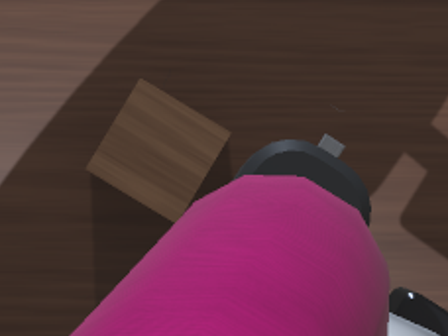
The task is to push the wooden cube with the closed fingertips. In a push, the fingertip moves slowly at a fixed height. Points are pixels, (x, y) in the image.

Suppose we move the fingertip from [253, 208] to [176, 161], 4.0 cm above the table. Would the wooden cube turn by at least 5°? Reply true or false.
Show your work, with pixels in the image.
In the image, it goes mostly left.
The center of mass is at [158, 152].
The push's line passes through the center of mass.
Pushing left, through the center of mass, slides it with almost no turn.
Answer: false
